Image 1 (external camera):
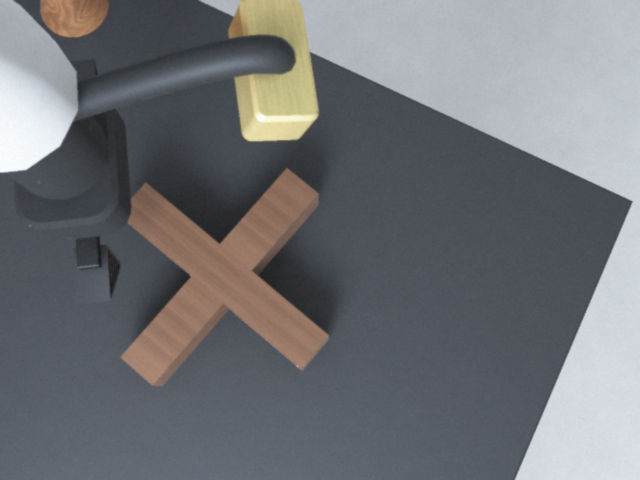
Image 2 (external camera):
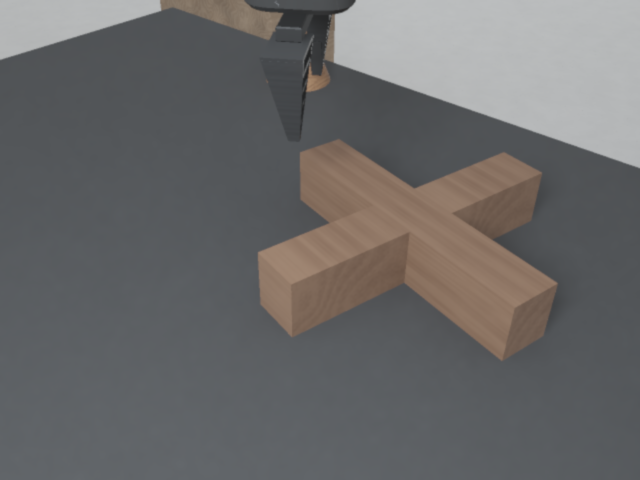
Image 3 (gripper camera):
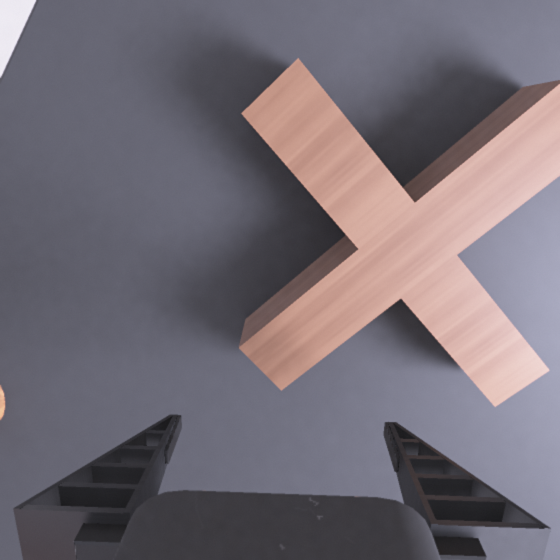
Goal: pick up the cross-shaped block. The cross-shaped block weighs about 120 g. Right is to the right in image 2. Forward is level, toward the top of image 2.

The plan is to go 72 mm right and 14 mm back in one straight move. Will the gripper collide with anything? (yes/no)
no
